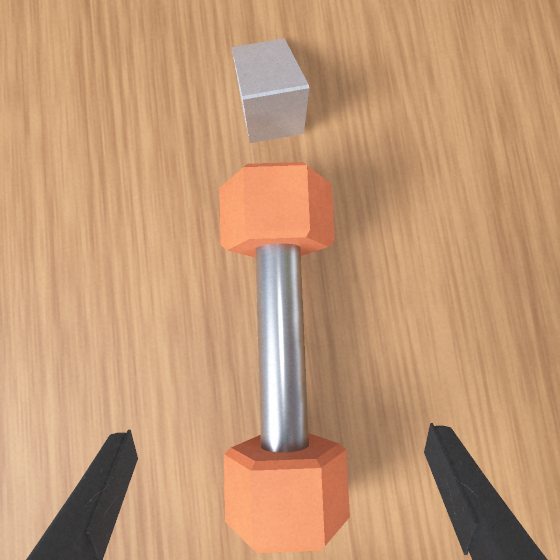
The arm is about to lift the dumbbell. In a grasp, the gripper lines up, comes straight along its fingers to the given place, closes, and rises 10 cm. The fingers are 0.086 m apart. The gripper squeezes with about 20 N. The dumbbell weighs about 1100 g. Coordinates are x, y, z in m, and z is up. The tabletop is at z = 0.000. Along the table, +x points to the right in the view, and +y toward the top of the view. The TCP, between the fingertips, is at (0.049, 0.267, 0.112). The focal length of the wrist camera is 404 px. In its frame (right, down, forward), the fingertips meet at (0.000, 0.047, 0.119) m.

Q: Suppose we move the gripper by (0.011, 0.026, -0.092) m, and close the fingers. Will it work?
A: Yes.

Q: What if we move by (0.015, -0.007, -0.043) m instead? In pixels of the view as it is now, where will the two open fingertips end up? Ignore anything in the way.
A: (210, 432) and (426, 428)

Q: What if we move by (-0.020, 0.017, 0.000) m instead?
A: (70, 385) and (357, 379)

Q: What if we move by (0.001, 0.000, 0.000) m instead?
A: (137, 444) and (429, 437)

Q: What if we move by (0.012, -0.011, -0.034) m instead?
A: (197, 450) and (426, 446)
